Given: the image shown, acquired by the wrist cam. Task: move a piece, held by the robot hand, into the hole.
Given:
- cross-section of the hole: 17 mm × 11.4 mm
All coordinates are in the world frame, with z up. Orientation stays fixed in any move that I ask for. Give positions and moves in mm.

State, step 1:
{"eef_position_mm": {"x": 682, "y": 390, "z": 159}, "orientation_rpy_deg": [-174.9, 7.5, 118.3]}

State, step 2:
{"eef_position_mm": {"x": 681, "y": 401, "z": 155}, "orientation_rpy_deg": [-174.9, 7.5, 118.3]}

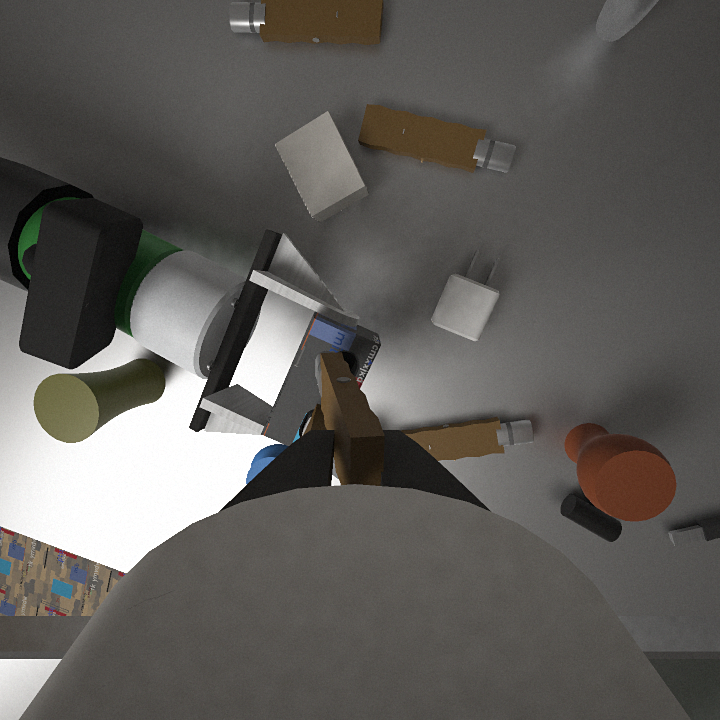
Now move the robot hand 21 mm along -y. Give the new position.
{"x": 681, "y": 380, "z": 155}
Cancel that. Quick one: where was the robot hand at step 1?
{"x": 682, "y": 390, "z": 159}
